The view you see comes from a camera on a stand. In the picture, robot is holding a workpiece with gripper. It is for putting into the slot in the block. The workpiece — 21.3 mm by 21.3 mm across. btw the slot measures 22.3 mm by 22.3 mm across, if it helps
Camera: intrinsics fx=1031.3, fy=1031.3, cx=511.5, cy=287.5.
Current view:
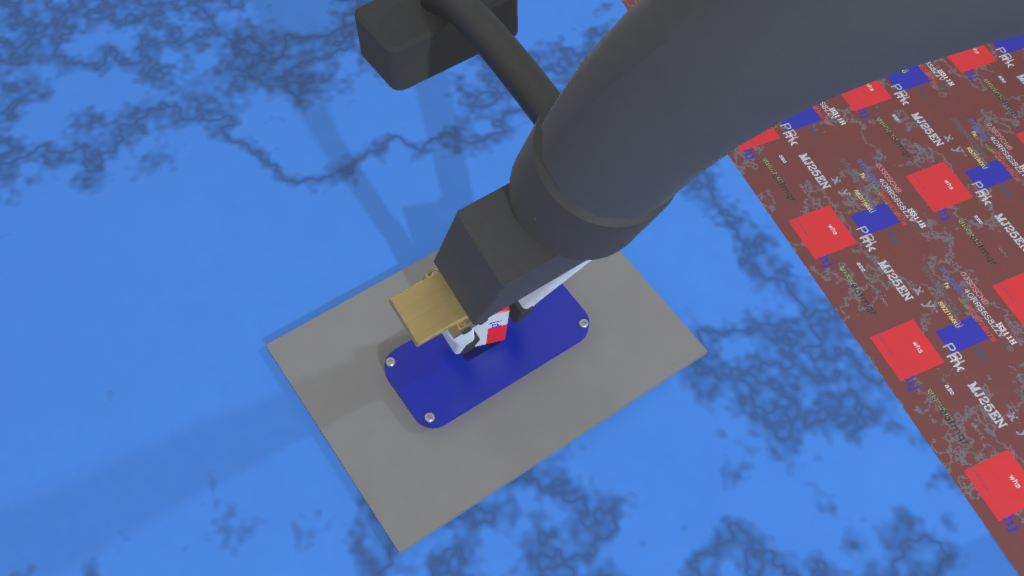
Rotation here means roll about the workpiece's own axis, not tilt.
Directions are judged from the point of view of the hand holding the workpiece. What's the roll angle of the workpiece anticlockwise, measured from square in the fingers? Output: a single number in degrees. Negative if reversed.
-18
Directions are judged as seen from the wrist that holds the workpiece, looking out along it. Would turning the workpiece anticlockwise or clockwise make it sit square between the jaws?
Anticlockwise
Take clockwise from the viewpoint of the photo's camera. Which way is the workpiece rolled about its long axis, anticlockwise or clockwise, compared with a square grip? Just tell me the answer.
Clockwise
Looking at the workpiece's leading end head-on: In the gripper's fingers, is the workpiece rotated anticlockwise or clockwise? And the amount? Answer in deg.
Anticlockwise, 18°
